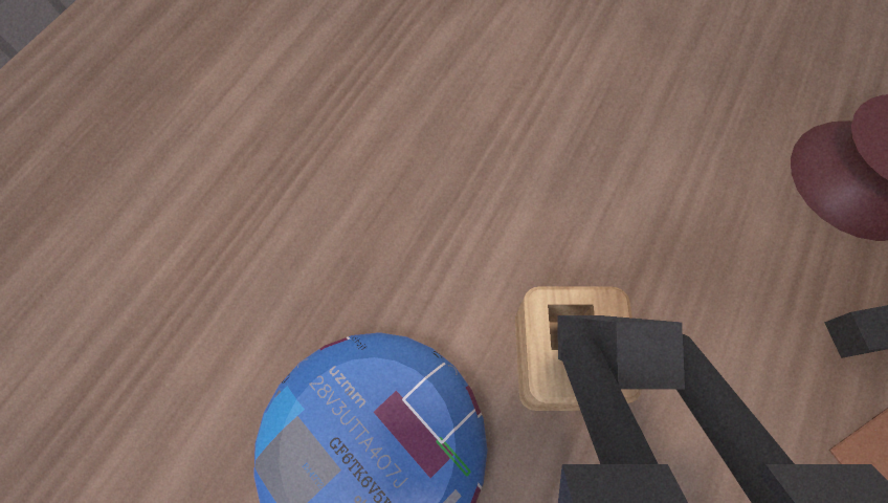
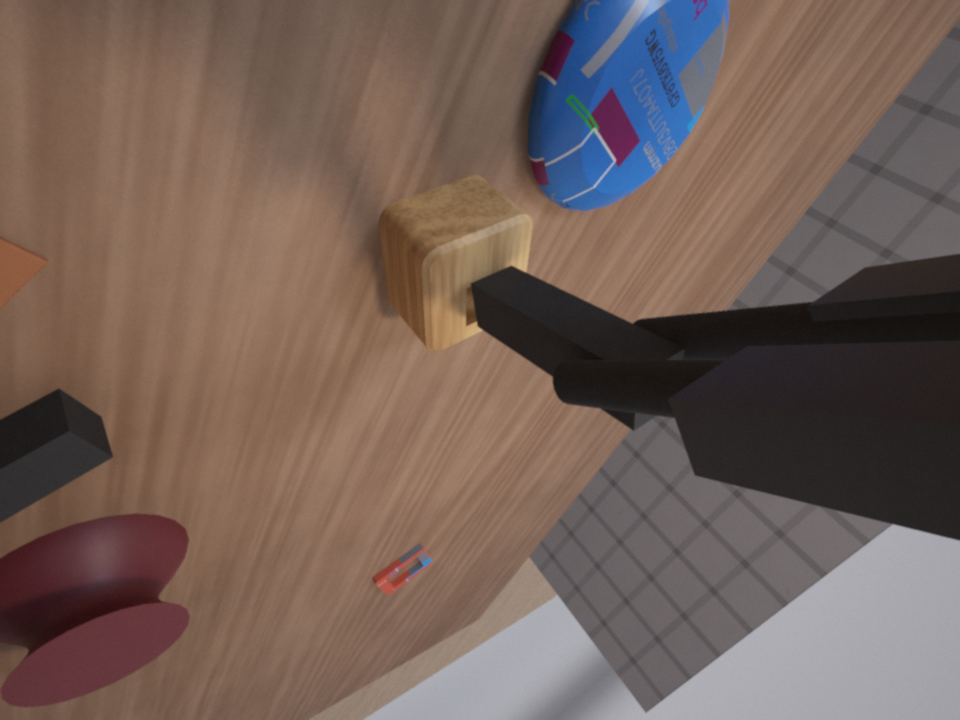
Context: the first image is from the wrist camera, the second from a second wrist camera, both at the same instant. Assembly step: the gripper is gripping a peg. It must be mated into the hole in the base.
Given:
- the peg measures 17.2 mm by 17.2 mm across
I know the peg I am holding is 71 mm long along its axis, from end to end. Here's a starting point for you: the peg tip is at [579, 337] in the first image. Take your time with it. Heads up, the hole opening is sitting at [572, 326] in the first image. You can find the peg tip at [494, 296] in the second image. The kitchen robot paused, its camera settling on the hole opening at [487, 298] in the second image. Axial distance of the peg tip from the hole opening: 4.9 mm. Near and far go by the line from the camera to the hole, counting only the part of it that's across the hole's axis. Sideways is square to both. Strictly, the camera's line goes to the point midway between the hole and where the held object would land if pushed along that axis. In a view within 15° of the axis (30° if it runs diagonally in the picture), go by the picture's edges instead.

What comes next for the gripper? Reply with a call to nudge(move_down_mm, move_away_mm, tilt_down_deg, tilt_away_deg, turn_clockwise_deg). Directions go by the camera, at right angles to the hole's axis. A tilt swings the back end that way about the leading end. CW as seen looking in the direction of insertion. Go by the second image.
nudge(2.1, 5.1, 10, 14, 0)
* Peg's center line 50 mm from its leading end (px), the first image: [622, 348]
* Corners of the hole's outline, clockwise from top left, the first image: [547, 304], [593, 304], [598, 350], [551, 350]
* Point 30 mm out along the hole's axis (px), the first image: [592, 305]
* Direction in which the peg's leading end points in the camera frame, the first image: [0.00, 0.10, 1.00]
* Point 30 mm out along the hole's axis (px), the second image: [540, 350]
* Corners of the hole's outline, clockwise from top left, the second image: [466, 288], [510, 268], [506, 307], [465, 326]
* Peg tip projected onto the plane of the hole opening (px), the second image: [486, 288]
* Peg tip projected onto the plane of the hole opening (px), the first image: [576, 340]
